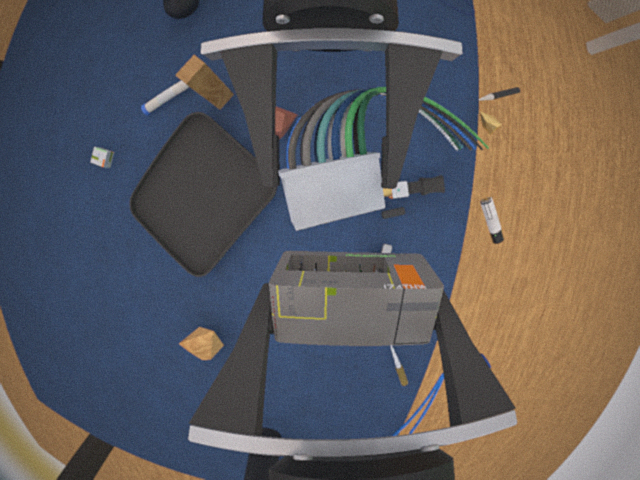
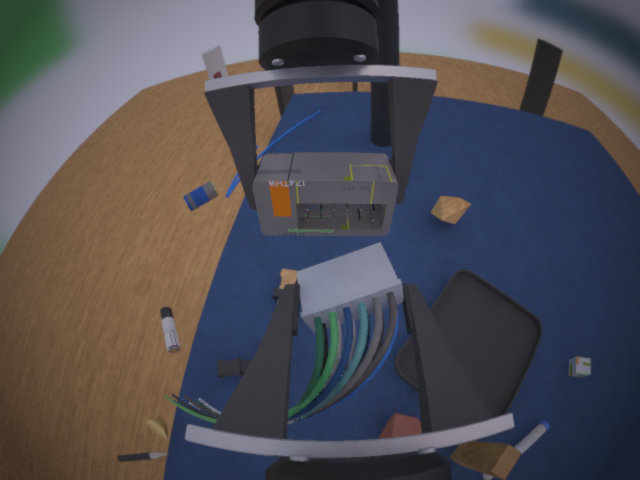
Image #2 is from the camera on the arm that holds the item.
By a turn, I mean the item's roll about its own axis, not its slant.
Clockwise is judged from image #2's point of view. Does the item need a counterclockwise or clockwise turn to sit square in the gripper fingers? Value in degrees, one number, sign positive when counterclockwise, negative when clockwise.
-17
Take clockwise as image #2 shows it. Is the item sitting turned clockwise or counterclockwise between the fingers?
counterclockwise
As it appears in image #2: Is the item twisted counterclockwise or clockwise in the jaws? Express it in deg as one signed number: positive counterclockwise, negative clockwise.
17
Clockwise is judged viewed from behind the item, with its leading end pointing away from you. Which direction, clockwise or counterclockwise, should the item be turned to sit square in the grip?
clockwise
